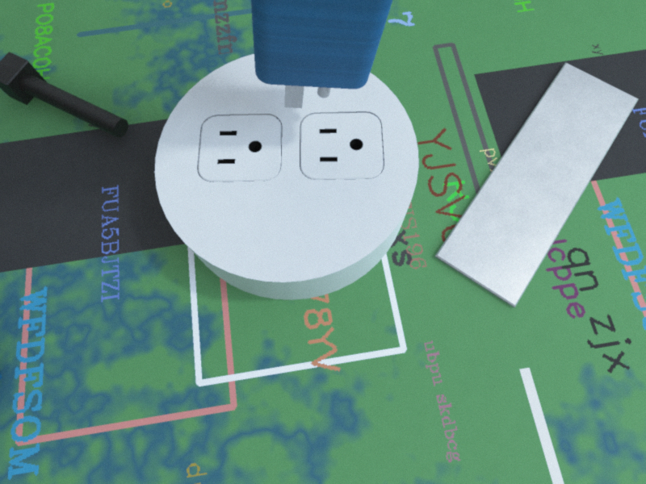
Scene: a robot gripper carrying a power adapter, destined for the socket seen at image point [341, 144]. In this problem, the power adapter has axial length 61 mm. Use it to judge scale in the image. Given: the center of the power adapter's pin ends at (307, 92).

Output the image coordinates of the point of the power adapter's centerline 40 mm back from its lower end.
(317, 5)

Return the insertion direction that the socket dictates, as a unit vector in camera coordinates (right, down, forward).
[0.02, 0.33, 0.94]

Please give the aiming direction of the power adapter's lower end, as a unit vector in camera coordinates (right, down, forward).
[-0.10, 0.29, 0.95]

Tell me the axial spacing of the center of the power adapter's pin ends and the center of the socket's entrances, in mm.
17 mm

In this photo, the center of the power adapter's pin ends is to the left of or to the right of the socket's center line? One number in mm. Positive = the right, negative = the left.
-12

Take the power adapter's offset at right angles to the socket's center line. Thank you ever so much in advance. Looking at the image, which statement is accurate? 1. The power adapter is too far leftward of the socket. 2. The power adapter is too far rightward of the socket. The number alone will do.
1

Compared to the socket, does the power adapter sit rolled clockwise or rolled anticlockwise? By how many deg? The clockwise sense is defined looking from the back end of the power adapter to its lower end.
0°

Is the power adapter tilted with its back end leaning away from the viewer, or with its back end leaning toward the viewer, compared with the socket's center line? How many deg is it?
toward, 2°

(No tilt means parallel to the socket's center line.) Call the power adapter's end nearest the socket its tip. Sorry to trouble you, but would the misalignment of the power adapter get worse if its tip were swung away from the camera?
Yes

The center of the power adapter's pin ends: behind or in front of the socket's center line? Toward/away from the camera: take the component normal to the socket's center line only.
behind

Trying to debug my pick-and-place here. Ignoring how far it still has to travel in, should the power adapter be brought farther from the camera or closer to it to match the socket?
Closer
